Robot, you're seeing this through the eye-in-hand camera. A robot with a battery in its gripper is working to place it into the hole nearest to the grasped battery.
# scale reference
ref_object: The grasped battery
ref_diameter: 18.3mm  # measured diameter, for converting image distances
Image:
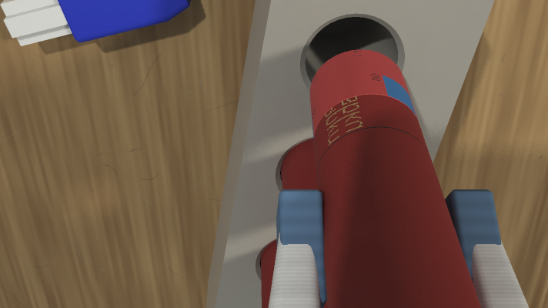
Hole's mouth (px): (352, 62)
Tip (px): (357, 91)
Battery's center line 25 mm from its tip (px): (372, 168)
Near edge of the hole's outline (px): (340, 21)
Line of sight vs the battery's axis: 31°
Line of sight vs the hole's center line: 28°
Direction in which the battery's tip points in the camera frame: [0.03, -0.57, 0.82]
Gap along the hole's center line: 8 mm
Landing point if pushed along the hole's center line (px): (351, 73)
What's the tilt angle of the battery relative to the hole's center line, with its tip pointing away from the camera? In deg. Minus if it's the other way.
-1
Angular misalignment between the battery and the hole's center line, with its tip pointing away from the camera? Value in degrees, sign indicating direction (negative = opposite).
-1
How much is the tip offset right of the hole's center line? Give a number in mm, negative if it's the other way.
-1
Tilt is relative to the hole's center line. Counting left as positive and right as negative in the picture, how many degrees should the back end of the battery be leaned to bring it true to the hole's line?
-2°
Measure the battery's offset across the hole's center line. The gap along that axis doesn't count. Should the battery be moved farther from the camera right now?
No
